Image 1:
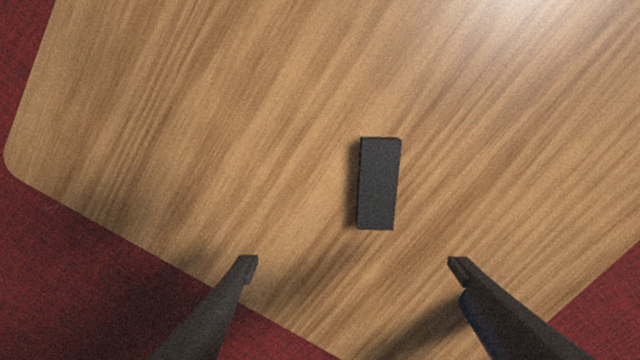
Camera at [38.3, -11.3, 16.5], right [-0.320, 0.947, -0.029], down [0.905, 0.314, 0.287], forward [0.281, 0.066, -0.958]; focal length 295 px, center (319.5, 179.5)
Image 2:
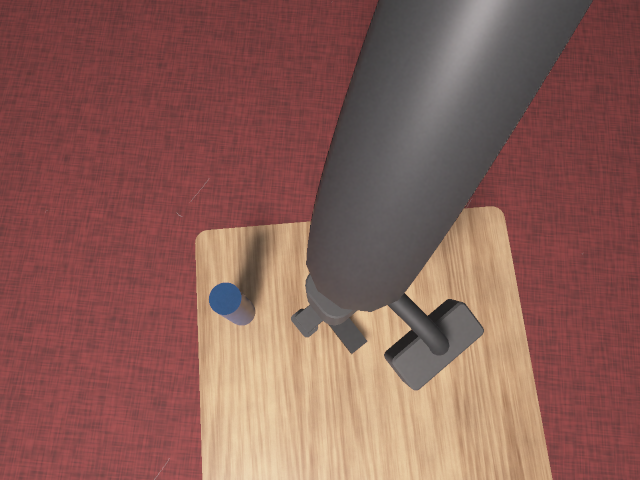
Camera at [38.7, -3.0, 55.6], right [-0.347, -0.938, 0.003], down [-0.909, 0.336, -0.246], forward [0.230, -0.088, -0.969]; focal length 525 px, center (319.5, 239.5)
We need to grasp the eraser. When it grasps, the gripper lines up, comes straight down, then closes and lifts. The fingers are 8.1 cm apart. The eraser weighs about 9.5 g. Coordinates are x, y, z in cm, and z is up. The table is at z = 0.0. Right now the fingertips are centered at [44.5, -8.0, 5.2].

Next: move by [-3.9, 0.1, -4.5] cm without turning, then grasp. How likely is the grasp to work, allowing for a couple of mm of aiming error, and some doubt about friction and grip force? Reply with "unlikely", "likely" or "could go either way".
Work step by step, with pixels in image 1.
Open fingertips: [297, 154] and [447, 153]
Their height above the table: 0.7 cm
Way in: clear.
The fingers overlap it by 0.5 cm from their tips.
Width at the pads: 2.0 cm
Once gripped, the pads press on it head-on.
Weight: about 9.5 g
Center of mass: [376, 184], 1.7 cm horizontally from the middle of where it's gripped
The pads can hold that.
Answer: likely
